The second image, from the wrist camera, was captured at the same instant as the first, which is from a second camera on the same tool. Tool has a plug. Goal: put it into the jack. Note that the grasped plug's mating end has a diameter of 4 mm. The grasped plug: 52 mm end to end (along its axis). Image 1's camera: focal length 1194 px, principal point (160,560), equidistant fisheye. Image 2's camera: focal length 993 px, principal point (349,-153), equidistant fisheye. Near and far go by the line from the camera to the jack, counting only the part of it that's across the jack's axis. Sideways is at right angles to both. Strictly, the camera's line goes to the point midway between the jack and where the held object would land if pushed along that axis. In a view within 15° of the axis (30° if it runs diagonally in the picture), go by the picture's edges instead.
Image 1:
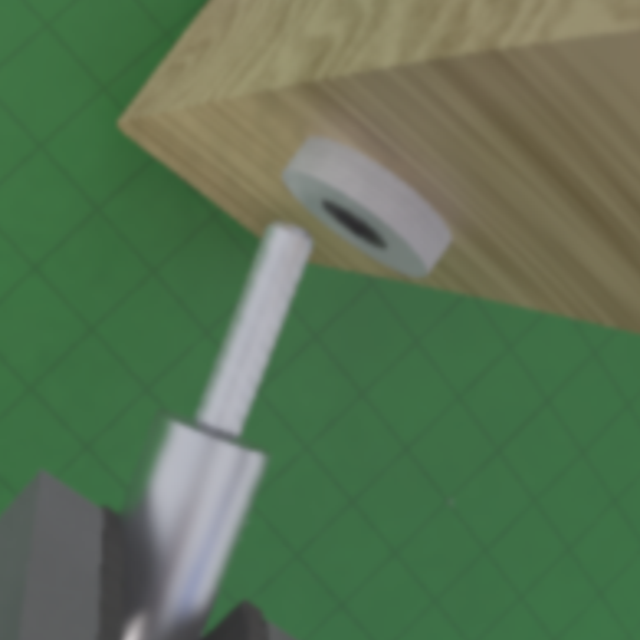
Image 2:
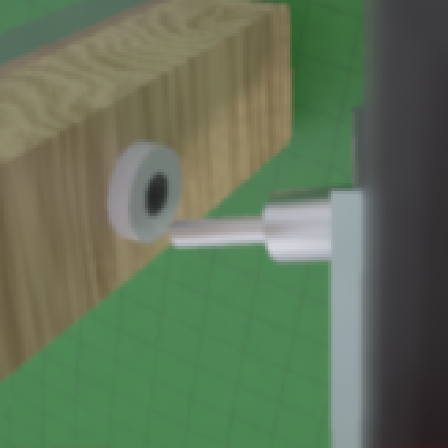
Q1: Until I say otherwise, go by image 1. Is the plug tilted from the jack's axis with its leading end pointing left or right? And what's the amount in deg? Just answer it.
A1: Left, 15 deg

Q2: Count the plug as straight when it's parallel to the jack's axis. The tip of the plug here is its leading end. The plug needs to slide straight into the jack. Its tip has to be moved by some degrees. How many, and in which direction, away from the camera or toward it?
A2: 6 degrees, away from the camera.

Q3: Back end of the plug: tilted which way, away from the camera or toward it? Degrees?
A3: Away from the camera, 6°

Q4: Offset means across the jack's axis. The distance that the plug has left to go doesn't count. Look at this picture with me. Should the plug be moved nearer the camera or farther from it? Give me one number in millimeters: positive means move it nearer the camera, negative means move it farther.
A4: -3.4 mm

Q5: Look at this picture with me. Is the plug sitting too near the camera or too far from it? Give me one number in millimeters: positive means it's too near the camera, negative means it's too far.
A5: +3.4 mm

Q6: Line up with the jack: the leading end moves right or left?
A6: Right
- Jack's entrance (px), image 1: (354,224)
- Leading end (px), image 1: (293,227)
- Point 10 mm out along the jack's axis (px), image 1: (286,318)
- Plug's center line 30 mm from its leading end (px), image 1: (164,565)
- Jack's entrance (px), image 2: (156,194)
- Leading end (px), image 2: (175,234)
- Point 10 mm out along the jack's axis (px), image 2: (215,207)
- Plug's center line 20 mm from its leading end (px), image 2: (295,226)
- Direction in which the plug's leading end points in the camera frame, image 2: [-0.90, 0.23, 0.37]
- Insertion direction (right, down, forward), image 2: [-0.93, -0.04, 0.36]
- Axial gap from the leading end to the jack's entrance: 4.0 mm
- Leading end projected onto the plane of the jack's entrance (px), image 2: (152,228)
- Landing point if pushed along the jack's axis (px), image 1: (320,189)

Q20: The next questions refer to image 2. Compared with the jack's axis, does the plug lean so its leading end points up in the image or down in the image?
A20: Down

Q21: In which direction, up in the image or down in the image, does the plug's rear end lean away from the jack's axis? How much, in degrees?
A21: Up, 14 deg
